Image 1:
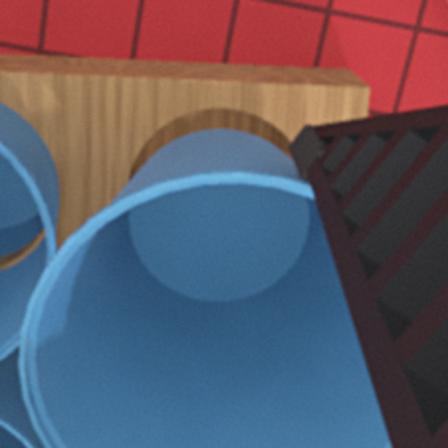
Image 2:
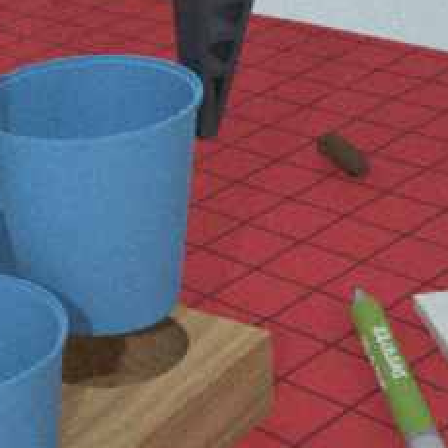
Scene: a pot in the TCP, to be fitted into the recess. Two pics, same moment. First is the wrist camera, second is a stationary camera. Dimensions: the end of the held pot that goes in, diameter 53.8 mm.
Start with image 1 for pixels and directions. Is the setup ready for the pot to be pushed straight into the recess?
Yes. It's lined up and straight, so guide it straight in.

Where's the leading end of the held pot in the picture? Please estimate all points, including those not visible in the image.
(219, 219)

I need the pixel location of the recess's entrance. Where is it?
(218, 197)

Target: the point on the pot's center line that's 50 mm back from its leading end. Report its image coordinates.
(224, 300)

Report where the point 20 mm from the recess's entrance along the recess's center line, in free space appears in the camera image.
(220, 220)

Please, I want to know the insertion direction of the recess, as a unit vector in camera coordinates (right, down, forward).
[-0.03, -0.30, 0.95]

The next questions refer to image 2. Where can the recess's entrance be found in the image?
(108, 344)

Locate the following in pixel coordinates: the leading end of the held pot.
(103, 296)

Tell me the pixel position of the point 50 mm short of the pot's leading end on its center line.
(91, 170)

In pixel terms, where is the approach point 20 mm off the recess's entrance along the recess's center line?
(103, 295)

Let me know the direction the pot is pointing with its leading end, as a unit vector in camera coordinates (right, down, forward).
[0.15, 0.92, 0.37]

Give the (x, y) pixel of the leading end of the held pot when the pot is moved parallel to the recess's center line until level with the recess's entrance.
(108, 343)

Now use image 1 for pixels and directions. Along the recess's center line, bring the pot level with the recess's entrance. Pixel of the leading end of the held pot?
(217, 196)
